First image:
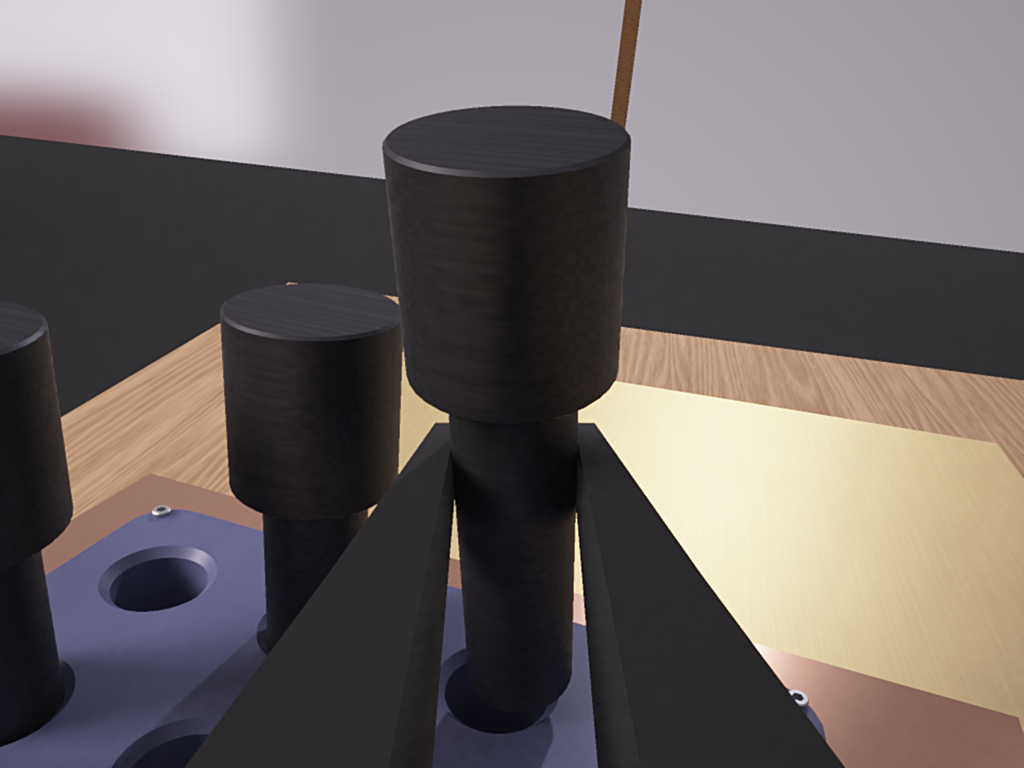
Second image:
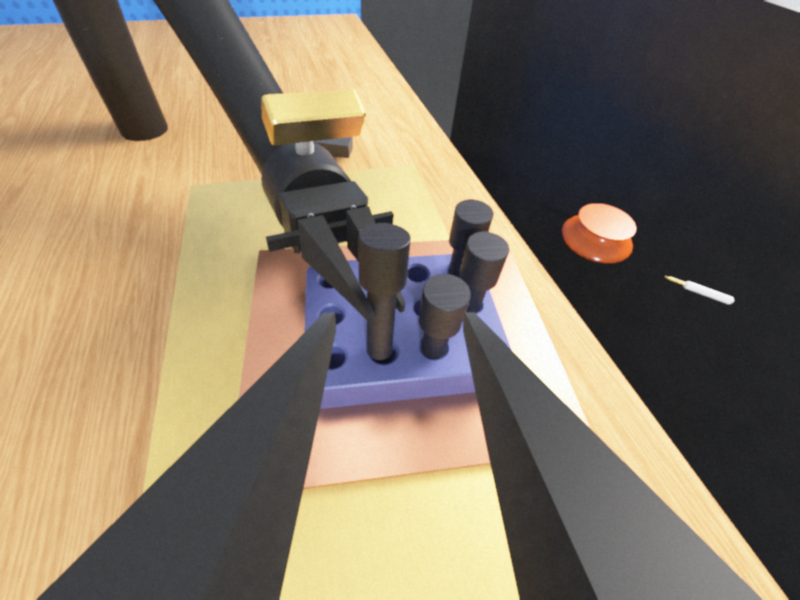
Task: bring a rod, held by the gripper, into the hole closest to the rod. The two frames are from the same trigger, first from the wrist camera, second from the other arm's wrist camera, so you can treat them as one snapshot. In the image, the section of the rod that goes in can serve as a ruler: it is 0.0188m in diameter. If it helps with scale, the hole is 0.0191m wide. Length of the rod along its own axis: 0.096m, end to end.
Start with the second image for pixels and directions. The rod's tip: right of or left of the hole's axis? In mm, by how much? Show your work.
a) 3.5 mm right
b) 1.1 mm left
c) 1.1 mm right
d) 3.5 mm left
Bottom at [379, 350], hole at [383, 351]
Gap along the axis ≈ 3.6 mm
Pushed straight in, it lands at [379, 353]
Its miss has a component of 4.7 px left
Scale that way ≈ 1.36 px/mm
Offset = 4.7 / 1.36 = 3.5 mm
Answer: d
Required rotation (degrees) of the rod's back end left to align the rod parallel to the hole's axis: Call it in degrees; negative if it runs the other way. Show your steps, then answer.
Bottom at [379, 350]
50 mm back along its center line: [381, 298]
If it were straight, that would be at [379, 309]
The difference has a component of 1.5 px right
At about 1.58 px/mm, that's 1.5 / 1.58 = 0.9 mm
Its back end leans asin(0.9 / 50) = 1° that way, so its bottom points left
Answer: +1
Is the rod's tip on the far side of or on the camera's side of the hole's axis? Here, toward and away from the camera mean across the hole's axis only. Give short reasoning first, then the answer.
The second image: bottom at [379, 350], hole at [383, 351]
The first image: bottom at [520, 671], hole at [497, 685]
Let g be the gap along the axis, d the offset away from the second image's camera, and s the offset to the right in the second image
s ≈ -3.5 mm
In the second image it looks 0.3 mm out along the axis: 0.51 g + 0.86 d + 0.01 s = 0.3
In the first image it looks 2.8 mm out along the axis: 0.74 g - 0.62 d + 0.27 s = 2.8
Solving: g = 3.6 mm, d = -1.7 mm
Answer: camera's side
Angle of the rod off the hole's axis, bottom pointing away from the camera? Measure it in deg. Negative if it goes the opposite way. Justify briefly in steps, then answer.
Bottom at [379, 350]
50 mm back along its center line: [381, 298]
If it were straight, that would be at [379, 309]
The difference has a component of 12.1 px away from the camera
At about 1.25 px/mm, that's 12.1 / 1.25 = 9.7 mm
Its back end leans asin(9.7 / 50) = 11° that way, so its bottom points towards the camera
Answer: -11
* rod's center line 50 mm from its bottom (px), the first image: [514, 449]
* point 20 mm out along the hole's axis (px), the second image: [384, 336]
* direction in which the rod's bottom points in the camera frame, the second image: [-0.07, 0.77, 0.64]
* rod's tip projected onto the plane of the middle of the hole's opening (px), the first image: [518, 687]
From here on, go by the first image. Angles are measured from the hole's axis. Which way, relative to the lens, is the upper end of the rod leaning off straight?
Toward the lens
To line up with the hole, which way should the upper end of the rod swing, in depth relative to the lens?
Away from the lens
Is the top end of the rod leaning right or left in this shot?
Left.
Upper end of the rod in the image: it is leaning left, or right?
left
